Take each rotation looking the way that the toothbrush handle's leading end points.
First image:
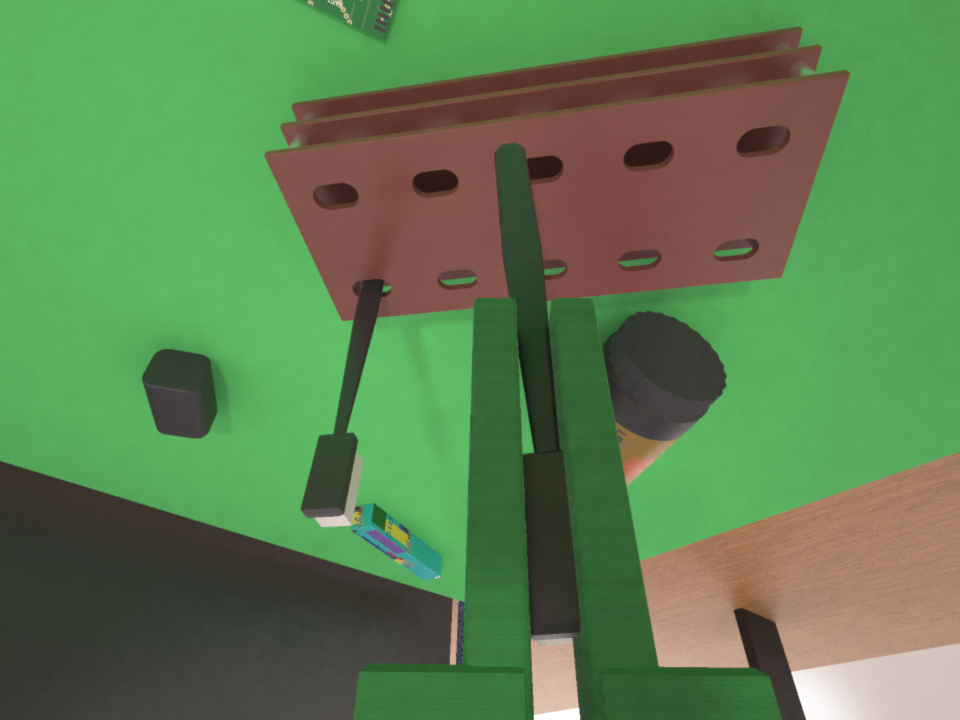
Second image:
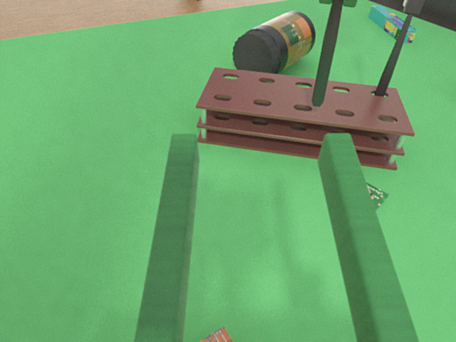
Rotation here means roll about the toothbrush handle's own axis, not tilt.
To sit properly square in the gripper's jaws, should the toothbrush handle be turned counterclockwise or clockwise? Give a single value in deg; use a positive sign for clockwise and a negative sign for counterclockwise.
8
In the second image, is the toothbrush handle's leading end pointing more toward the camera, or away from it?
away
